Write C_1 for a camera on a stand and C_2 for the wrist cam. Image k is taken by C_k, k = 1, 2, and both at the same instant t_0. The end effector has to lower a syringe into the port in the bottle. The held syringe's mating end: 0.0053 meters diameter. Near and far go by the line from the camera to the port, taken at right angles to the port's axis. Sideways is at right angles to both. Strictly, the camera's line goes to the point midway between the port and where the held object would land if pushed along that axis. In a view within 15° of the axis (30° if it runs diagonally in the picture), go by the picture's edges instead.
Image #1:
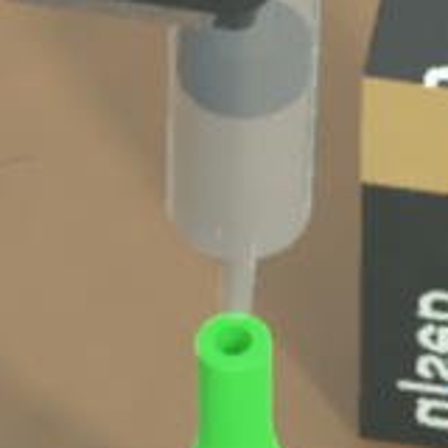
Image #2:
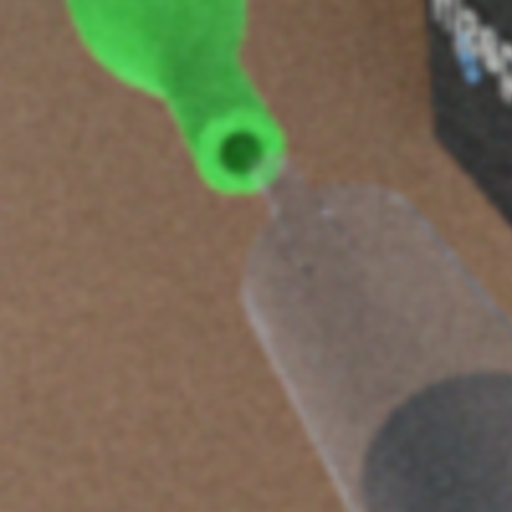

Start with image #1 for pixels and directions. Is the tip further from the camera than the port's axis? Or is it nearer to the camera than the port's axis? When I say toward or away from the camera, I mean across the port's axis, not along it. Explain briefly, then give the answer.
Image #1: tip at (235, 306), port at (233, 340)
Image #2: tip at (271, 171), port at (241, 153)
Let g be the gap along the axis, d the offset away from image #1's camera, and s the offset to the right in image #1
s ≈ 0.4 mm
In image #1 it looks 4.6 mm out along the axis: 0.61 g + 0.79 d = 4.6
In image #2 it looks 2.0 mm across the axis (right is positive): 0.99 d - 0.16 s = 2.0
Solving: g = 4.8 mm, d = 2.1 mm
=> Further

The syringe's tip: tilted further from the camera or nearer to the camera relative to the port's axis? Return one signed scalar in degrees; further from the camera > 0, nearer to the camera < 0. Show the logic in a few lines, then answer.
If it were straight, the syringe would be seen about 38° from end-on
It's seen about 41° from end-on
Its tail end leans 41 - 38 = 3° further from the camera, so its tip points nearer to the camera
=> -3

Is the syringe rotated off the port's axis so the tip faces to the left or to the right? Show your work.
Tip at (235, 306)
50 mm back along its center line: (243, 54)
If it were straight, that would be at (231, 67)
The difference has a component of 12.7 px to the right
At about 7.71 px/mm, that's 12.7 / 7.71 = 1.6 mm
Its tail end leans asin(1.6 / 50) = 2° that way, so its tip points to the left
=> Left

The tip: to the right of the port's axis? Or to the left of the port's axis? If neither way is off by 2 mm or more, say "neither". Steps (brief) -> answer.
Tip at (235, 306), port at (233, 340)
Gap along the axis ≈ 4.8 mm
Pushed straight in, it lands at (236, 328)
Its miss has a component of 3.3 px to the right
Scale that way ≈ 7.28 px/mm
Offset = 3.3 / 7.28 = 0.5 mm
=> neither
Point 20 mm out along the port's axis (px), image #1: (231, 248)
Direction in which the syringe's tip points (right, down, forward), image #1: [-0.07, 0.71, 0.70]
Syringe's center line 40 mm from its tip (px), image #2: (431, 412)
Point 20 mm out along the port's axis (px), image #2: (292, 247)
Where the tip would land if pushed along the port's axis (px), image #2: (260, 151)

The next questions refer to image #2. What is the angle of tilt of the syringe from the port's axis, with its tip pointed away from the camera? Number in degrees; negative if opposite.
-2

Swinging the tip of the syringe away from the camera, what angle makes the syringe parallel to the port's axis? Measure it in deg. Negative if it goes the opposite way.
+2
